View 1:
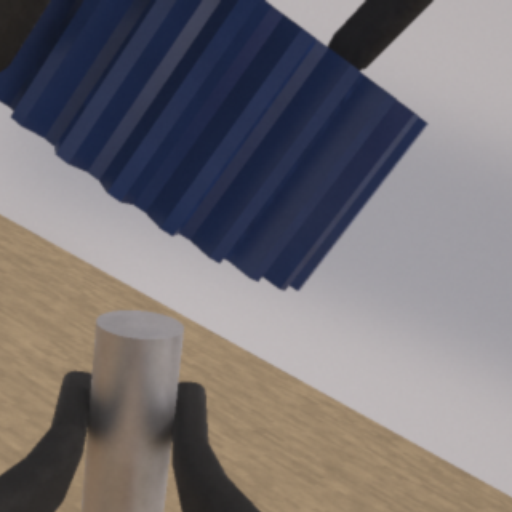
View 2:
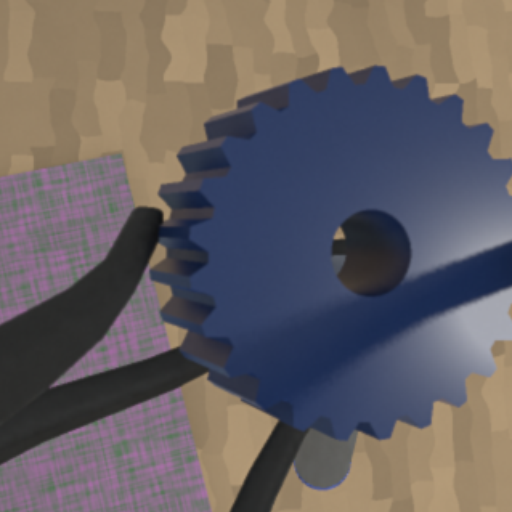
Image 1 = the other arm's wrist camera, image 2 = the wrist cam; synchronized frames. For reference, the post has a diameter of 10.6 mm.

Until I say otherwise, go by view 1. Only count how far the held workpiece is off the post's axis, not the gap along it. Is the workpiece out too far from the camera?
No

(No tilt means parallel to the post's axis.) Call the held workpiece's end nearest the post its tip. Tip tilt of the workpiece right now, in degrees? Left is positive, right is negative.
+29°

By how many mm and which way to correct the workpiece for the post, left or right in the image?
3 mm right

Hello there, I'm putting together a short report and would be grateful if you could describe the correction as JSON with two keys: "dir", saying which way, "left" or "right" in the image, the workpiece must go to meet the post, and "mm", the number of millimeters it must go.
{"dir": "right", "mm": 3}
